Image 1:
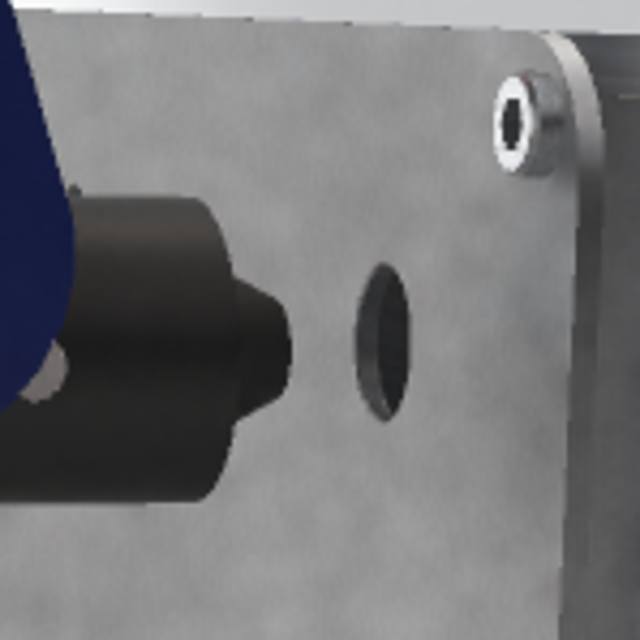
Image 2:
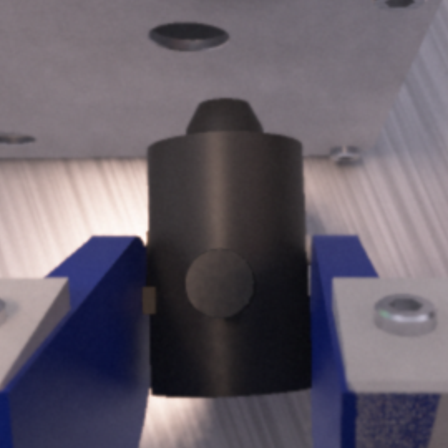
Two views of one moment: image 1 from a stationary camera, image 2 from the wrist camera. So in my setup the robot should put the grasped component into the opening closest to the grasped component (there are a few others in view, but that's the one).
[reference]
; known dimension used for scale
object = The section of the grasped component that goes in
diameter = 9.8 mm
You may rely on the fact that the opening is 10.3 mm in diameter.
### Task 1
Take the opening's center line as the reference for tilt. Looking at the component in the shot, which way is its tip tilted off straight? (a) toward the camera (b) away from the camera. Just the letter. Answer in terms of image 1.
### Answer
b

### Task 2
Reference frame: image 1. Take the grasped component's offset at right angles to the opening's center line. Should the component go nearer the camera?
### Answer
No

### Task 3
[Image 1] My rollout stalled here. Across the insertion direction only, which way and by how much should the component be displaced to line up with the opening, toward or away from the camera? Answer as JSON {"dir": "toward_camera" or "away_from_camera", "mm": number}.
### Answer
{"dir": "away_from_camera", "mm": 4.5}

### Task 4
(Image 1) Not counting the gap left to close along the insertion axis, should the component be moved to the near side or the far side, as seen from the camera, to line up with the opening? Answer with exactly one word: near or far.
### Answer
far
